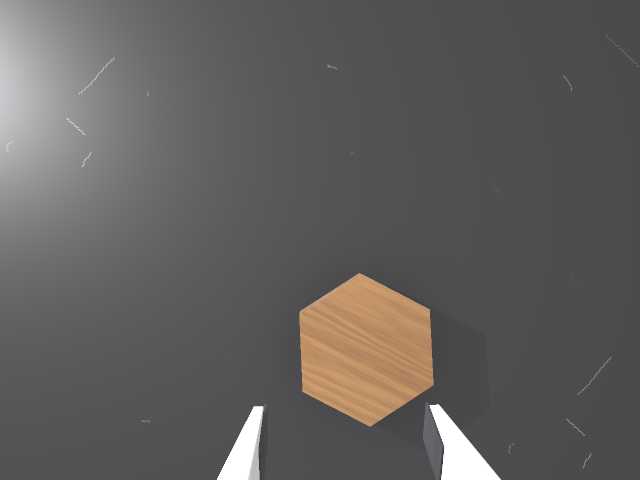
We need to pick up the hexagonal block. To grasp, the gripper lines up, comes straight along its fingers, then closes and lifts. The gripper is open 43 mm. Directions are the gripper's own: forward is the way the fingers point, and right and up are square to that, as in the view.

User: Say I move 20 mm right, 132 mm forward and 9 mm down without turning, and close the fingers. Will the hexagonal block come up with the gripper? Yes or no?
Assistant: No

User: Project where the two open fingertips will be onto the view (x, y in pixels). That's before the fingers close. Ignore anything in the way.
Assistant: (325, 271) and (406, 271)

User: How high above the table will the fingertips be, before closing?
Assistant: 16 mm
